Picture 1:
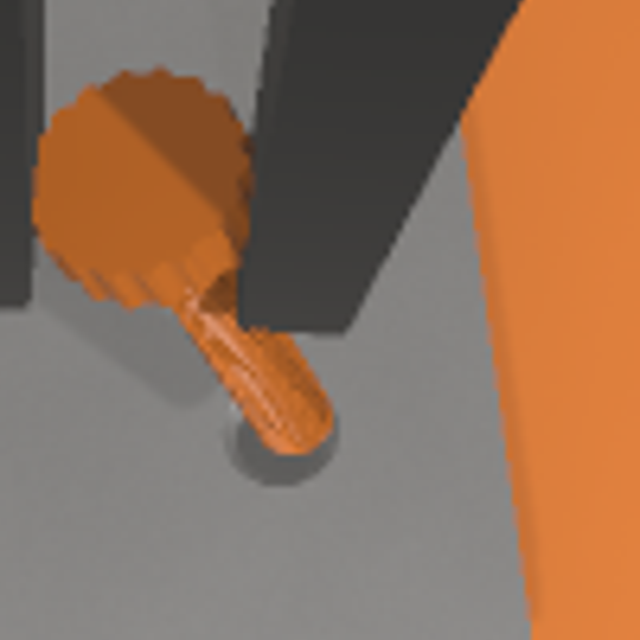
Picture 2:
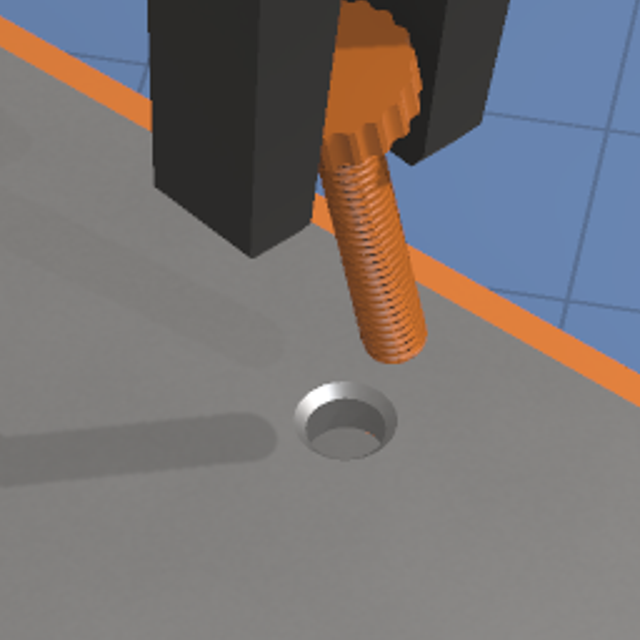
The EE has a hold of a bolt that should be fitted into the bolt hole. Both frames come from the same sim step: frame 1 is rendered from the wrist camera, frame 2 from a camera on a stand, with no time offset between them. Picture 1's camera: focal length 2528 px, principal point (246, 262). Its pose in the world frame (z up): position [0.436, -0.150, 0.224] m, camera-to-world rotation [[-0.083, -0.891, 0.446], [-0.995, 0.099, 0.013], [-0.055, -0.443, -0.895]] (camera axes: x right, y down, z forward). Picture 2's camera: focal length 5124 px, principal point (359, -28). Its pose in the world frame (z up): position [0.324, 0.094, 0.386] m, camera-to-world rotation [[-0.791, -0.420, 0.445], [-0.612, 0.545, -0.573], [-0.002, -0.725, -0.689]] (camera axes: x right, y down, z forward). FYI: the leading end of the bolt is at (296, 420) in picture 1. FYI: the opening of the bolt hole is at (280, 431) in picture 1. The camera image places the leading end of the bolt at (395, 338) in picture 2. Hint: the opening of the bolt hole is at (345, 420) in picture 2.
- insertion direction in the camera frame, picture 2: [0.00, 0.73, 0.69]
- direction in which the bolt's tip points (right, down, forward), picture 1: [0.26, 0.43, 0.87]
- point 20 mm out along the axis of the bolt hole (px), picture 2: (344, 269)
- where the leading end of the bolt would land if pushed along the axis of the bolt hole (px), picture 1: (302, 483)
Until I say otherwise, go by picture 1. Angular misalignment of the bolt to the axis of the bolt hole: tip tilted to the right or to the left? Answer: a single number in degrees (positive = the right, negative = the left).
12
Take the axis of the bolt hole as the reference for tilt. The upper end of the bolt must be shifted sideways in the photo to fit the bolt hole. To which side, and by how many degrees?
Right, 12°
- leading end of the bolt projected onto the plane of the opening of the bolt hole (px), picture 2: (394, 435)
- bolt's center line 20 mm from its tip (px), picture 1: (224, 310)
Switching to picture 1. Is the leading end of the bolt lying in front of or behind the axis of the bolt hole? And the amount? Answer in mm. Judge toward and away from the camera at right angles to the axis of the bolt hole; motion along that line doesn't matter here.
4.6 mm in front
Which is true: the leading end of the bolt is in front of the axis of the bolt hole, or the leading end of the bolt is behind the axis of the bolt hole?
in front
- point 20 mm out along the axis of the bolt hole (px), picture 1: (269, 327)
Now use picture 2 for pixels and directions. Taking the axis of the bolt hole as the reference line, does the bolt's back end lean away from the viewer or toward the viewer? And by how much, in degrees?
9° toward
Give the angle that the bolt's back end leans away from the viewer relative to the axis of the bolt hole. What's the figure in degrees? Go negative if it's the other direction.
-9
